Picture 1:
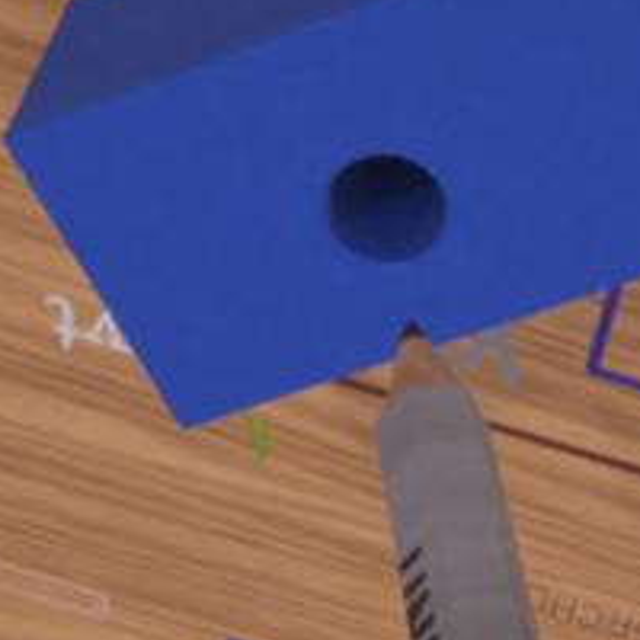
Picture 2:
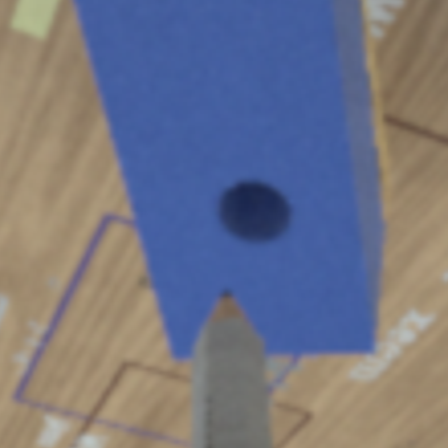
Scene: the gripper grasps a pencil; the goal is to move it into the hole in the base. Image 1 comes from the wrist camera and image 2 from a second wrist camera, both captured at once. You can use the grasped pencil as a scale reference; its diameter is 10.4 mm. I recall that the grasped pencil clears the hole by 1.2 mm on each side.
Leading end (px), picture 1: x=410, y=325
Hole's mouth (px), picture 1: x=386, y=213
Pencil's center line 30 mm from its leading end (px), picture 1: x=458, y=554
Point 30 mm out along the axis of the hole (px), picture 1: x=370, y=370
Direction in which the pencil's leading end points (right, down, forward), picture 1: [-0.20, -0.71, 0.68]
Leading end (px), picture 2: x=226, y=292
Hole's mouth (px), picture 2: x=254, y=215
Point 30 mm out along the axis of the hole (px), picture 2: x=229, y=333
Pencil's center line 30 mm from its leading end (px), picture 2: x=230, y=415
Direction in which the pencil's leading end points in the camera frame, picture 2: [-0.06, -0.56, 0.83]
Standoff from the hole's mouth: 25 mm
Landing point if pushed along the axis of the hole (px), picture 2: x=247, y=196
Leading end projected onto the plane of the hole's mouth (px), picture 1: x=419, y=197
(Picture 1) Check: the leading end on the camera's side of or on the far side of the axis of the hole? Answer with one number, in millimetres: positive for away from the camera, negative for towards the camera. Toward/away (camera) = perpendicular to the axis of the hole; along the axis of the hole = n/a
-2
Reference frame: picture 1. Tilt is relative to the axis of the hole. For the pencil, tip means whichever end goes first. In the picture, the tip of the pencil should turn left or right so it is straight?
right
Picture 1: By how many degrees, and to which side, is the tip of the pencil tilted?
10° to the left
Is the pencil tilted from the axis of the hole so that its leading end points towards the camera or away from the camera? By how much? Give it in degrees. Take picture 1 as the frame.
Towards, 6 degrees
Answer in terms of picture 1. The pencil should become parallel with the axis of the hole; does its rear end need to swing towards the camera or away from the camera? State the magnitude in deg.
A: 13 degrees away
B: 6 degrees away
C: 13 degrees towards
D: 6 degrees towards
D
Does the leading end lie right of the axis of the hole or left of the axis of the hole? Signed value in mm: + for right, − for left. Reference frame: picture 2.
-2
